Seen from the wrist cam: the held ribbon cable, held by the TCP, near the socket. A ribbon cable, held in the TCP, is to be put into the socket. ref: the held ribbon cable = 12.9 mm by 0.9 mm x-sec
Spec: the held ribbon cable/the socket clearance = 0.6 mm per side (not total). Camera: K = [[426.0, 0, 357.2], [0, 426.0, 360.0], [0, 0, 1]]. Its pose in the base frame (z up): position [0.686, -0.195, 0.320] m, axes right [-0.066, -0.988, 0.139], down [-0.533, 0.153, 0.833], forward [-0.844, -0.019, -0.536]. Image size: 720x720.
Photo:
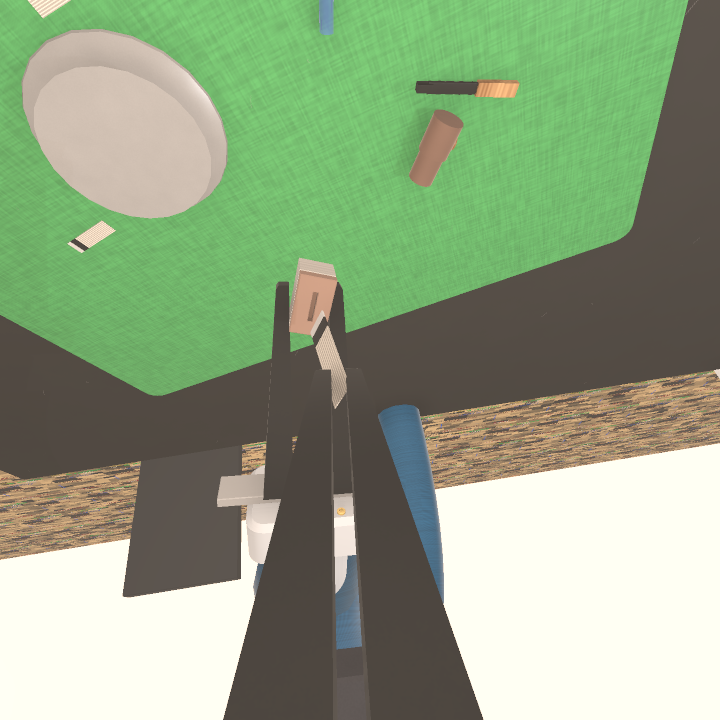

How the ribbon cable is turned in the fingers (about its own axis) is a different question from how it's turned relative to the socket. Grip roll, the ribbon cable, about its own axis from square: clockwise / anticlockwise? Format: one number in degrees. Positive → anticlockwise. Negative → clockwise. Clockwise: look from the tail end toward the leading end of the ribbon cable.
-27
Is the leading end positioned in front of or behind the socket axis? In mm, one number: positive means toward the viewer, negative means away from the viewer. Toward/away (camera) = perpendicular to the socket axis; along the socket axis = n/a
-3.9
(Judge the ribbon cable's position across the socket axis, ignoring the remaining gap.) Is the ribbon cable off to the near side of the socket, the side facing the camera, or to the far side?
far
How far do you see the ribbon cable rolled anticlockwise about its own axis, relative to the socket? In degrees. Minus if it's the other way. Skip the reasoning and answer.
-9
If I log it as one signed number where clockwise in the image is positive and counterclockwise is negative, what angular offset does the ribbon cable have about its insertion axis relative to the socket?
9°
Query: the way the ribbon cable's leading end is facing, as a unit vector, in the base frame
[-0.15, 0.16, -0.98]
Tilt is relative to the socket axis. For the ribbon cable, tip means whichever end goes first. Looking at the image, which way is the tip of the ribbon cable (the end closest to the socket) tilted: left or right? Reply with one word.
left
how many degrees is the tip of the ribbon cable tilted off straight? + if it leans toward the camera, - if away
+16°
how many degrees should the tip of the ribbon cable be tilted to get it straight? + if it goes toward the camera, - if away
-16°
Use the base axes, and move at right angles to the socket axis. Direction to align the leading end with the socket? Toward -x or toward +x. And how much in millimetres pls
+x, 3.6 mm
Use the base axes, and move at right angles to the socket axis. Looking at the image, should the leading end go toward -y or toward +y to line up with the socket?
+y
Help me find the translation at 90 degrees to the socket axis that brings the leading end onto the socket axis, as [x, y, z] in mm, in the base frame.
[3.6, 0.7, -1.7]
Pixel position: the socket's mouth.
(312, 307)
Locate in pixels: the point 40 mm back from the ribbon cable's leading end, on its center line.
(339, 389)
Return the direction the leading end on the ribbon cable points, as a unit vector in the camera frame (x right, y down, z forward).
[-0.28, -0.71, 0.65]
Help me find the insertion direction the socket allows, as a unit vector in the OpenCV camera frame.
[-0.14, -0.51, 0.85]
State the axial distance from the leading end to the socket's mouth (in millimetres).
7.2 mm
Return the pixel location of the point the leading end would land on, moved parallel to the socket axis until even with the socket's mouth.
(315, 314)
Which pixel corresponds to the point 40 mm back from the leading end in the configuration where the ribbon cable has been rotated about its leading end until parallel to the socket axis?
(323, 369)
